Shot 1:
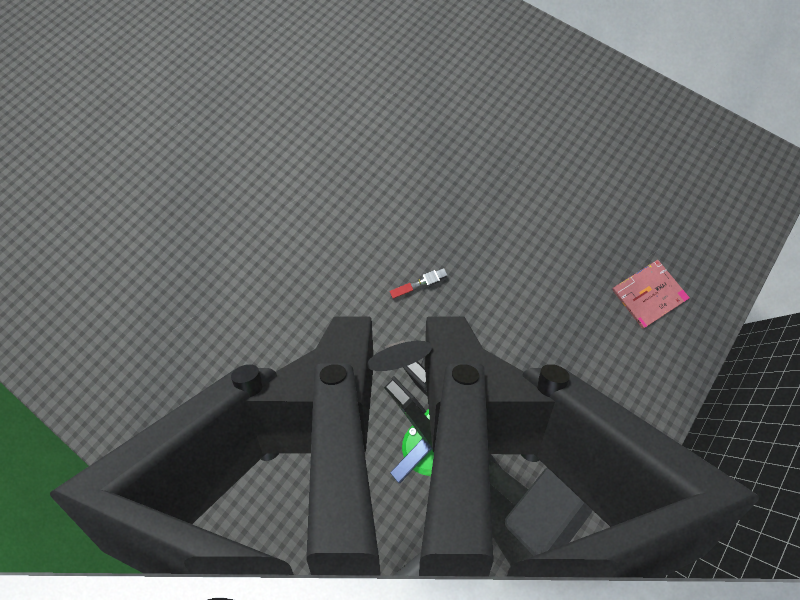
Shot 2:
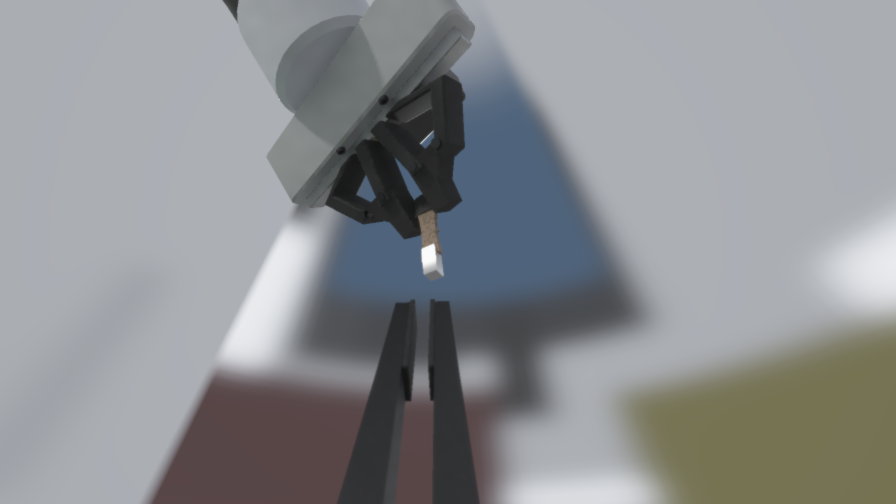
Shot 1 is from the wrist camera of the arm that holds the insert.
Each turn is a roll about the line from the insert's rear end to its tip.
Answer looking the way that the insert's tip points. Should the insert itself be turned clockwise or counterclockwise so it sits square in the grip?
clockwise
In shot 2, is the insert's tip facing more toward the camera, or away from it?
toward
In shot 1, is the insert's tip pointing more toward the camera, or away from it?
away
